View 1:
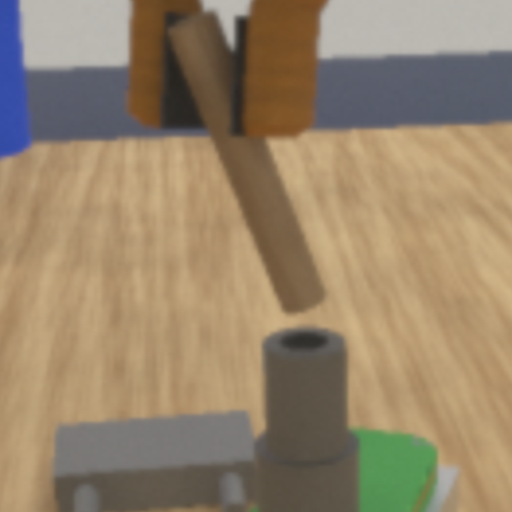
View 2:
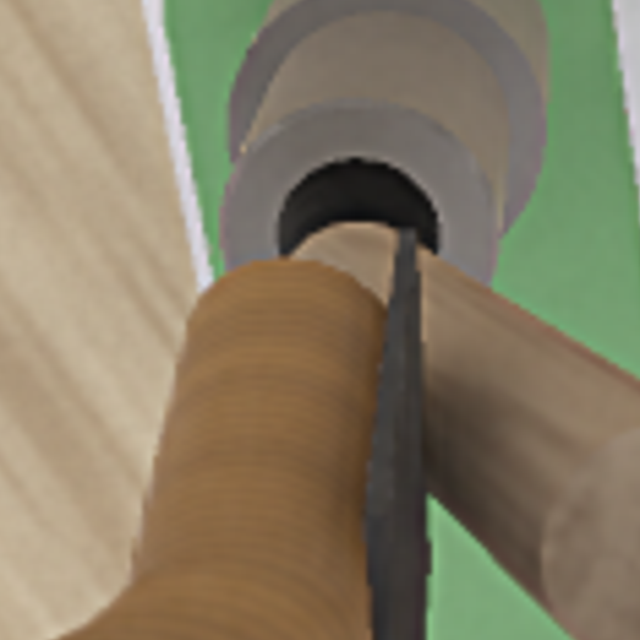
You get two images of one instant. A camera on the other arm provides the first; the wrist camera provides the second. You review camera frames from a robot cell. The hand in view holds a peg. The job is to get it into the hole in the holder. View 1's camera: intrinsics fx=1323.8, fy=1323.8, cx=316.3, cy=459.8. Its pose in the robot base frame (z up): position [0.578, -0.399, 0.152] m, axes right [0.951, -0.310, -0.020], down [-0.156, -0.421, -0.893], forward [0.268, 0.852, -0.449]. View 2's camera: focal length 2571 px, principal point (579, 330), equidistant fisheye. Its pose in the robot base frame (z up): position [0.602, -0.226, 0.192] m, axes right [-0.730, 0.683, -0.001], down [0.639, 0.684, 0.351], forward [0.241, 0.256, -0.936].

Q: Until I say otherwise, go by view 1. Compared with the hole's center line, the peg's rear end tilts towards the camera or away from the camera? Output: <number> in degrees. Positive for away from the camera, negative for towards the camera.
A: -2
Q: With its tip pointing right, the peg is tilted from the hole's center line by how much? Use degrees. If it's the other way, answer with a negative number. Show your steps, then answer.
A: Tip at (304, 302)
30 mm back along its center line: (235, 131)
If it were straight, that would be at (299, 116)
The difference has a component of 64.4 px left
At about 6.54 px/mm, that's 64.4 / 6.54 = 9.8 mm
Its rear end leans asin(9.8 / 30) = 19° that way, so its tip points right
Answer: 19
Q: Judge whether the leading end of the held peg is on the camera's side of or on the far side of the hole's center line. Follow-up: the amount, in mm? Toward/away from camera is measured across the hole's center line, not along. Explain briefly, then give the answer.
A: View 1: tip at (304, 302), hole at (304, 341)
View 2: tip at (356, 303), hole at (358, 236)
Let g be the gap along the axis, d the offset away from view 1's camera, and s the offset to the right in view 1
s ≈ 0.2 mm
In view 1 it looks 6.3 mm out along the axis: 0.93 g + 0.37 d = 6.3
In view 2 it looks 0.7 mm across the axis (right is positive): 0.66 d - 0.75 s = 0.7
Solving: g = 6.3 mm, d = 1.3 mm
Answer: far side, 1.3 mm
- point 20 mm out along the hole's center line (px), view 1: (301, 222)
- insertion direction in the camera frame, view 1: [0.02, 0.89, 0.45]
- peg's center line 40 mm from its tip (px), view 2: (597, 493)
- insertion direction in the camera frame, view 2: [0.00, -0.35, 0.94]
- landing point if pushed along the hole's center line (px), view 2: (366, 260)
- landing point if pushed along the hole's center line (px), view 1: (305, 338)
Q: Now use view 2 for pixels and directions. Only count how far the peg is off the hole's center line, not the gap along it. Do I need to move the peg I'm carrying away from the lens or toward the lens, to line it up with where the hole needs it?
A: I need to move it toward the lens.
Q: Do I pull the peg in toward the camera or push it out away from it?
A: Pull it in toward the camera, 1.1 mm.
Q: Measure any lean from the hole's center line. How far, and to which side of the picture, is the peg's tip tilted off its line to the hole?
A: 13° to the left
